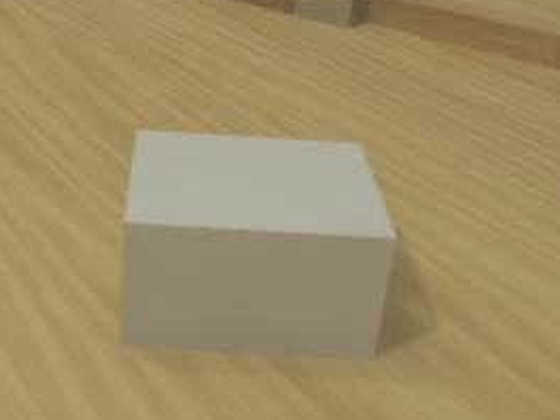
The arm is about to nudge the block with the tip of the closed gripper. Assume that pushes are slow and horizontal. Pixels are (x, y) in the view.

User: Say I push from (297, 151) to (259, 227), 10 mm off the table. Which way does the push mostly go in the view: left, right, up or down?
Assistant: down

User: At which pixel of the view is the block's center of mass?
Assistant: (247, 238)

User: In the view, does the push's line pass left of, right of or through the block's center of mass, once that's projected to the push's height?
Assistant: Through it

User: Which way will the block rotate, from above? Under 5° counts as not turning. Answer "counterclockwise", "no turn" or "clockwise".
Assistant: no turn
